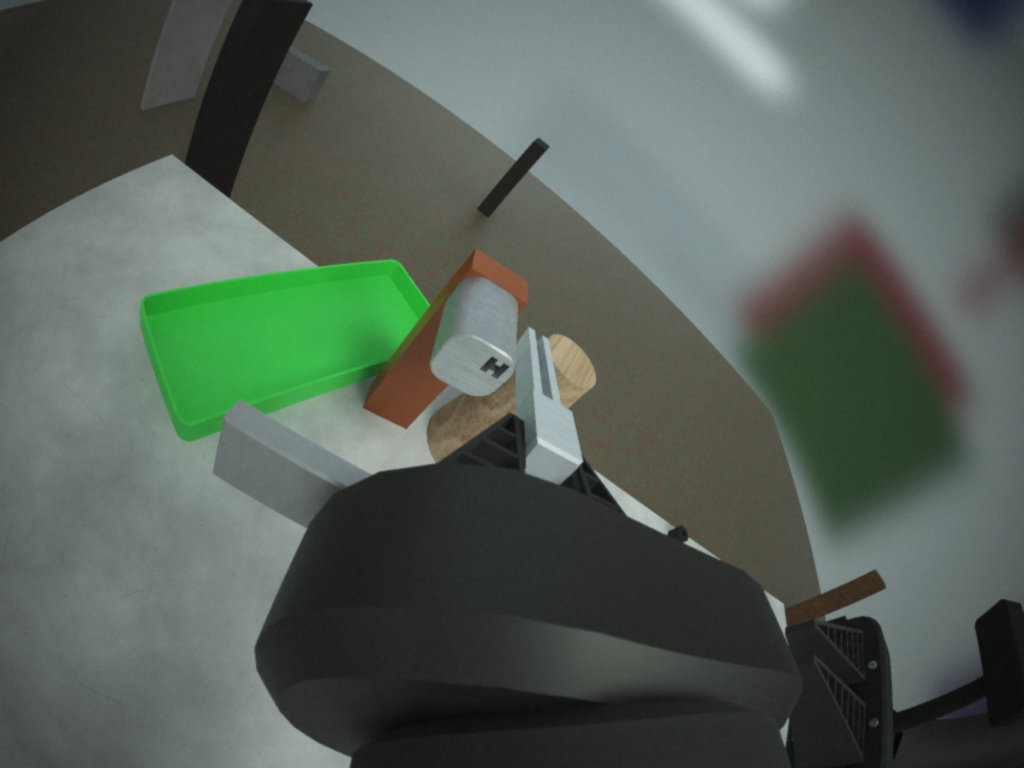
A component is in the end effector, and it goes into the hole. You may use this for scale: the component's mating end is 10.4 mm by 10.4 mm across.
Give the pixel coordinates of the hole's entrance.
(494, 367)
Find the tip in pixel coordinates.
(531, 342)
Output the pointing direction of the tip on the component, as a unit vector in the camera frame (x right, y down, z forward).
[0.00, -0.46, 0.89]
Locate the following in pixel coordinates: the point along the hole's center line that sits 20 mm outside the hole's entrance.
(491, 397)
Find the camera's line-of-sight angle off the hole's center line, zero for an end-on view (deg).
44
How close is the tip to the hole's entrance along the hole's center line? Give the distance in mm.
13.0 mm
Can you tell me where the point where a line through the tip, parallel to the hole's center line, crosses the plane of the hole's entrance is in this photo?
(532, 324)
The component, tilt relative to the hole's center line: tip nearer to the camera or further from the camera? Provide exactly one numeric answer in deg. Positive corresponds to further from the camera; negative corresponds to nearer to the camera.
19
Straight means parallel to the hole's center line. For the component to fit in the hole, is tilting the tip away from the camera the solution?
No
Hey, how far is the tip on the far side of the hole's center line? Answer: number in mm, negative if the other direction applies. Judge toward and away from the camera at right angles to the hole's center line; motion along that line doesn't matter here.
-29.3
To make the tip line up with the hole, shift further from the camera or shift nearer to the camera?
further
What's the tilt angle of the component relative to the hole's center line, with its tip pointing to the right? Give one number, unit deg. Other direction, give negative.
-1
